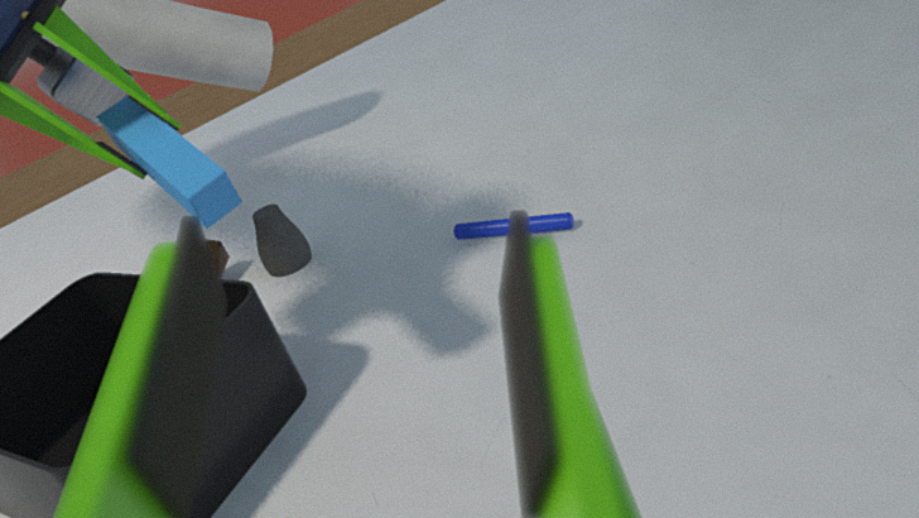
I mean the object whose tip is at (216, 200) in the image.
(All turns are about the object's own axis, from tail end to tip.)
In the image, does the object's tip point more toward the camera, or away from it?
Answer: Toward
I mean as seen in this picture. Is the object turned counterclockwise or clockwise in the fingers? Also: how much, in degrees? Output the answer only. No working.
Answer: Clockwise, 22 degrees
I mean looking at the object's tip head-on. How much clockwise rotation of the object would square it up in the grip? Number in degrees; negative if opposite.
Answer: -22
